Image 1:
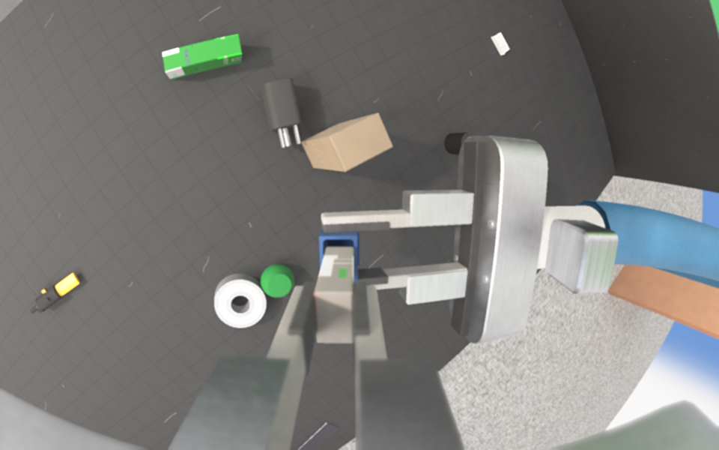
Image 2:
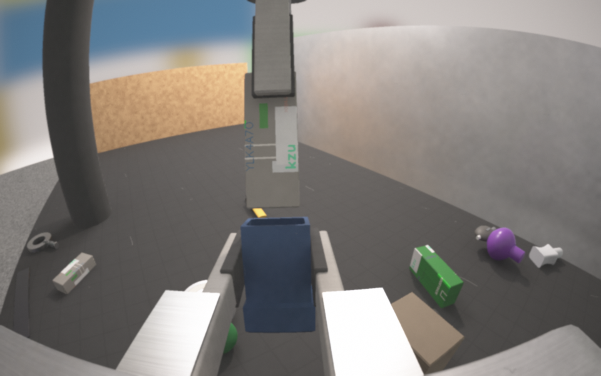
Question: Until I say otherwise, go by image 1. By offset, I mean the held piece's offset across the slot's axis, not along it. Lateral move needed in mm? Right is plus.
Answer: -1 mm
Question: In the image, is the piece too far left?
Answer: No
